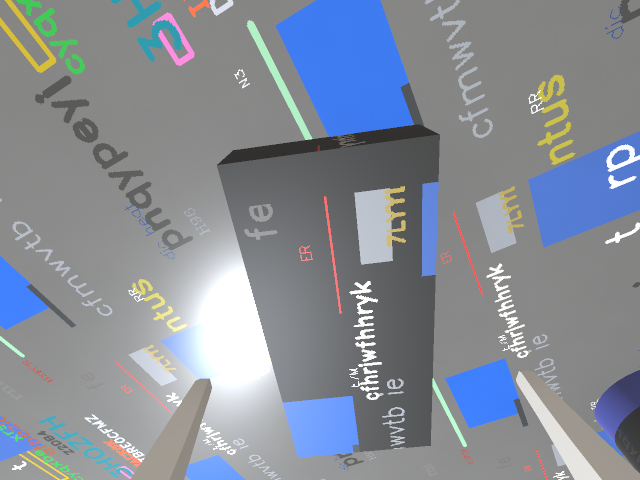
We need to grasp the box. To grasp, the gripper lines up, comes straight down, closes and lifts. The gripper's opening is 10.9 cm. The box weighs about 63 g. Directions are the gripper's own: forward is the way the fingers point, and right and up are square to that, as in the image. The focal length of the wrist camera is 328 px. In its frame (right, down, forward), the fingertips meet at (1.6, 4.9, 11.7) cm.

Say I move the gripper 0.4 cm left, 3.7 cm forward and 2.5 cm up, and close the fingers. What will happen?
It's held firmly, and lifts cleanly.

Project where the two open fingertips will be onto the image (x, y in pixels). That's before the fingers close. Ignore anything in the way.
(216, 267) and (474, 260)
